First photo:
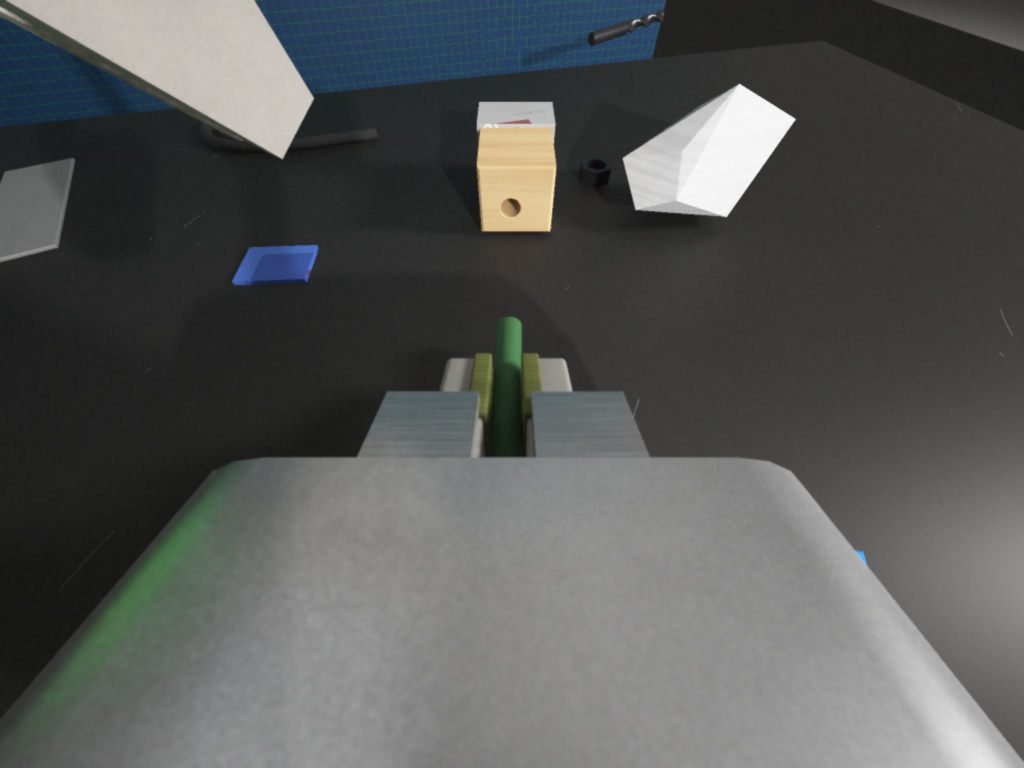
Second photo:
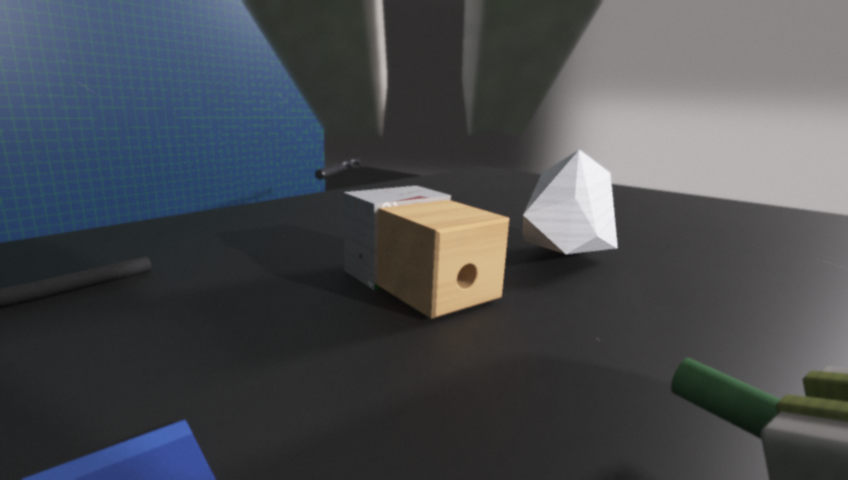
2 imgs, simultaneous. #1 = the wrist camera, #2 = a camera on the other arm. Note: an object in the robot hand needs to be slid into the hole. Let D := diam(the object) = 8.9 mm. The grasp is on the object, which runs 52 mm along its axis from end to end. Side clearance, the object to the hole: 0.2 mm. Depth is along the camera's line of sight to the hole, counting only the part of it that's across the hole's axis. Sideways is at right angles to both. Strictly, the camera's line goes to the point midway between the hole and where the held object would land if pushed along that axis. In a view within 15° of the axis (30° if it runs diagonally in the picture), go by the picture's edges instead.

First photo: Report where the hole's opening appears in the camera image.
(510, 208)
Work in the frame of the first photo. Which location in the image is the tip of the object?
(509, 325)
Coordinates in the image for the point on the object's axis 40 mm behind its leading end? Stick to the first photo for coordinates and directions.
(505, 425)
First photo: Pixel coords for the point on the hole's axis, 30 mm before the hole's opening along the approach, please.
(510, 249)
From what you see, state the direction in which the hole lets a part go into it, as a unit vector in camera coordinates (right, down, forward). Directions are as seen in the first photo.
[0.00, -0.83, 0.55]
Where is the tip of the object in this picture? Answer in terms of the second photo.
(681, 375)
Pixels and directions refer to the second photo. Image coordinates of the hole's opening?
(467, 276)
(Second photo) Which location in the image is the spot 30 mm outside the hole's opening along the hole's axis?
(533, 307)
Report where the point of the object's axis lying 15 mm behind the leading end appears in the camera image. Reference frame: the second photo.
(755, 411)
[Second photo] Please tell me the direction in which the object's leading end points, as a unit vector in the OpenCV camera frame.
[-0.58, -0.26, 0.77]
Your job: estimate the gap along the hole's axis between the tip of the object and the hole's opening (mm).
73.7 mm
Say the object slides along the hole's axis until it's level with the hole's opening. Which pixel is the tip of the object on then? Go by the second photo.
(466, 275)
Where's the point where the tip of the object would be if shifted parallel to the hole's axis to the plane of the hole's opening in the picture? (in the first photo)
(509, 207)
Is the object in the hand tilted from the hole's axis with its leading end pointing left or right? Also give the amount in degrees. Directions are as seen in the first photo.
Right, 1°
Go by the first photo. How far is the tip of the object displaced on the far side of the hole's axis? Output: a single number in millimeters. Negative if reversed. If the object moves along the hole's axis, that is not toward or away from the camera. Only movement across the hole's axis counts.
-0.5
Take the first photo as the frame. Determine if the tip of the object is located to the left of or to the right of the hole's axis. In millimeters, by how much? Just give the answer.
Left, 0.4 mm
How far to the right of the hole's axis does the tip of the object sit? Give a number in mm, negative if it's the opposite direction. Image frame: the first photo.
-0.4
